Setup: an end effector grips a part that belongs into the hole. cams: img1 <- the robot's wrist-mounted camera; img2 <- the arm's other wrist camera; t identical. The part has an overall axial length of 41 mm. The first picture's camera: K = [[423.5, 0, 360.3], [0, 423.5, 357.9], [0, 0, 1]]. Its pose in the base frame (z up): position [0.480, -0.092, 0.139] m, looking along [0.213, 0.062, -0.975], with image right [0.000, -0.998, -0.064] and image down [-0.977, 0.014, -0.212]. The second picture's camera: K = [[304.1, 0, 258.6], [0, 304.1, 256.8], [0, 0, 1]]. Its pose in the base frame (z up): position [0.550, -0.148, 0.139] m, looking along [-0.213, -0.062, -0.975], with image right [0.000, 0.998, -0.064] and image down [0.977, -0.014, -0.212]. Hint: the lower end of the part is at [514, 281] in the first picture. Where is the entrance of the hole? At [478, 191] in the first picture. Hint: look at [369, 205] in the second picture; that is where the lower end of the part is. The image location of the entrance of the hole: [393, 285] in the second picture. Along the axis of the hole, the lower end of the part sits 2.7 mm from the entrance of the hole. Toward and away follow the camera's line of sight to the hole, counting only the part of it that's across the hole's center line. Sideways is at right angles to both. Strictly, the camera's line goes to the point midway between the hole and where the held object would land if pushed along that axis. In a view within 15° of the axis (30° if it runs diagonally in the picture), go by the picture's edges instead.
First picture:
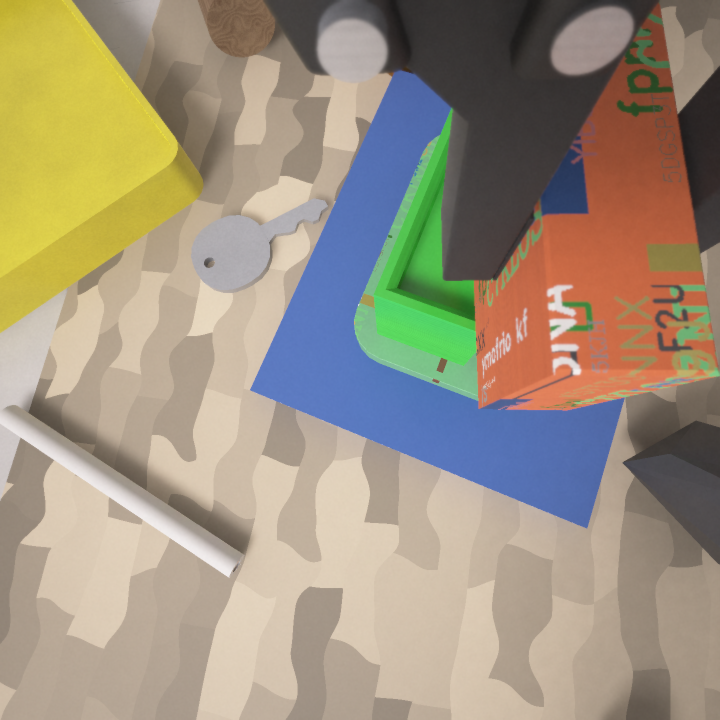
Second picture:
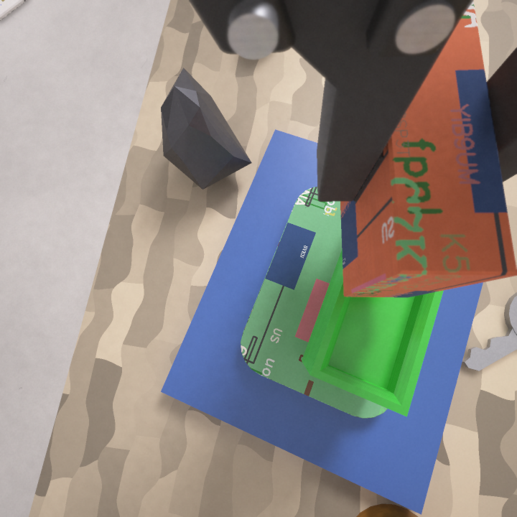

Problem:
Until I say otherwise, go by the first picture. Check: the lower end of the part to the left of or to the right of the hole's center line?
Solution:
Right
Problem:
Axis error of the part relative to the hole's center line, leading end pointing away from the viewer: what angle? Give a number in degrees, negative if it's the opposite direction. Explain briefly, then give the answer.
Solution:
Leading end at [514, 281]
30 mm back along its center line: [573, 202]
If it were straight, that would be at [573, 202]
The difference has a component of 0.0 px toward the viewer
At about 6.11 px/mm, that's 0.0 / 6.11 = 0.0 mm
Its tail end leans asin(0.0 / 30) = 0° that way
Answer: 0
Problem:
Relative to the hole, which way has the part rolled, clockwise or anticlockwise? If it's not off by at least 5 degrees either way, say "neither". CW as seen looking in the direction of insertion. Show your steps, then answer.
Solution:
Across its leading end, its midline runs from [475, 282] to [553, 281]
Matched to the hole, that would run from [477, 269] to [551, 294]
So it's rolled about 21° anticlockwise
Answer: Anticlockwise
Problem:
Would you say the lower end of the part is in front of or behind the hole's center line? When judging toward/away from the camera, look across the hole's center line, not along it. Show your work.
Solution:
The first picture: leading end at [514, 281], hole at [478, 191]
The second picture: leading end at [369, 205], hole at [393, 285]
Let g be the gap along the axis, d the offset away from the first picture's camera, and s the offset to the right in the first picture
s ≈ 16.1 mm
In the first picture it looks -15.2 mm out along the axis: 0.57 g + 0.81 d - 0.1 s = -15.2
In the second picture it looks 2.9 mm out along the axis: 0.36 g - 0.67 d - 0.65 s = 2.9
Solving: g = 2.6 mm, d = -18.6 mm
Answer: In front
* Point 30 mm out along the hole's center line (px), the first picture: [515, 84]
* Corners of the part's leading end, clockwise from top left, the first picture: [471, 172], [544, 170], [563, 408], [480, 406]
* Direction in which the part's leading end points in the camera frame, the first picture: [0.06, 0.21, 0.98]
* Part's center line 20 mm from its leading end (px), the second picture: [393, 172]
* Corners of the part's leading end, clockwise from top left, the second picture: [338, 125], [391, 124], [404, 295], [345, 295]
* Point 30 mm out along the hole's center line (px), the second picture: [449, 266]
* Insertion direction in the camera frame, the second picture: [0.06, 0.21, 0.98]
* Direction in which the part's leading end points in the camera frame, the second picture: [0.06, 0.21, 0.98]
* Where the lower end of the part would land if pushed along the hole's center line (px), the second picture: [366, 208]
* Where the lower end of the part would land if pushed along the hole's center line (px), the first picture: [510, 286]
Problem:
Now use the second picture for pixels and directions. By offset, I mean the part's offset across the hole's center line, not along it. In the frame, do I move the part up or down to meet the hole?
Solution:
down
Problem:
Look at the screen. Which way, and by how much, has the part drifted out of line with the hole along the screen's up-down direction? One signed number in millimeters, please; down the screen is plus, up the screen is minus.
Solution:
-23.9 mm
